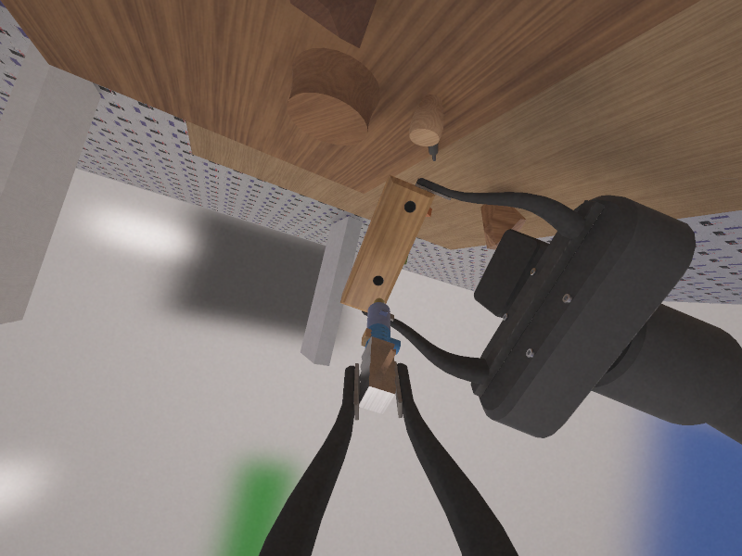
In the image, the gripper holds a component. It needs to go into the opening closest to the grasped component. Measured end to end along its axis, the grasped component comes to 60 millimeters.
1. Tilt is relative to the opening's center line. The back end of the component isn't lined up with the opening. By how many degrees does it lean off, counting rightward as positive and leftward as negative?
-2.2°

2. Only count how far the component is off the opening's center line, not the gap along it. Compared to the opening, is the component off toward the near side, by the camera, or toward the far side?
Toward the far side, 2.4 mm.

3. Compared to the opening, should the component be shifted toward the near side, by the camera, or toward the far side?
Toward the near side, 2.4 mm.

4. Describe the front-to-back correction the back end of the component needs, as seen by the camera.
Leaning toward the camera

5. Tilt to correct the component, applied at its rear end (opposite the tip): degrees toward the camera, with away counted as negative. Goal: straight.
7.2°
